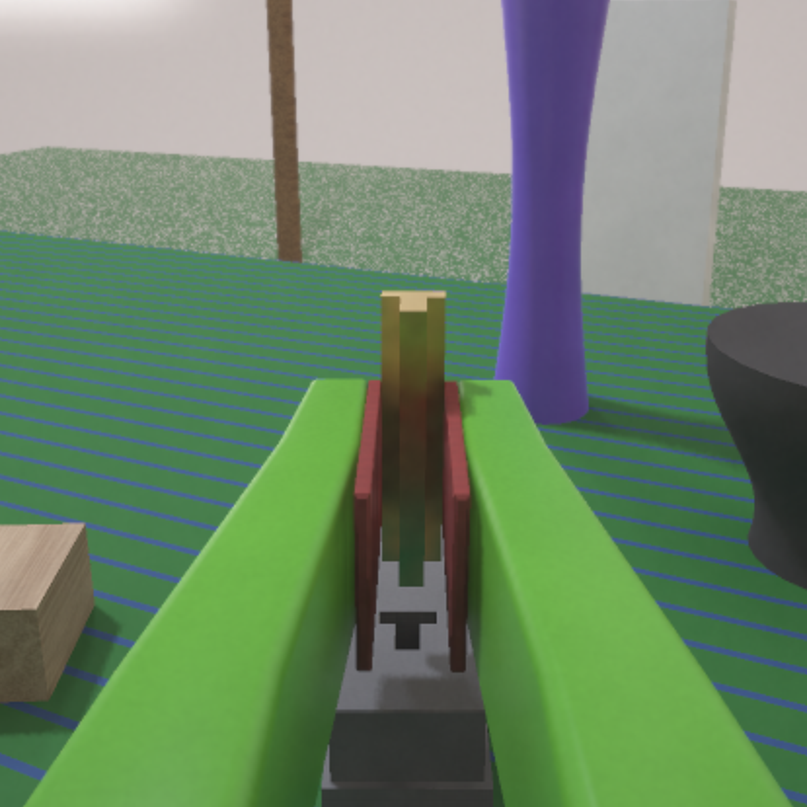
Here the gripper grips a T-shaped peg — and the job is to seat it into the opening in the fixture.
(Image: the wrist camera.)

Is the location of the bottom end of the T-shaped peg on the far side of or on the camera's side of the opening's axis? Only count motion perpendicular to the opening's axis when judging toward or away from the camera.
camera's side
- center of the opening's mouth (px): (407, 629)
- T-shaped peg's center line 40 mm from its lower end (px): (413, 317)
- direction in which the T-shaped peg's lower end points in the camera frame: [-0.01, 0.96, 0.27]
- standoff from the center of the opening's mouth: 14 mm
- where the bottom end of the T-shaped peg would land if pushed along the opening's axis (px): (412, 649)
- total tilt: 1°
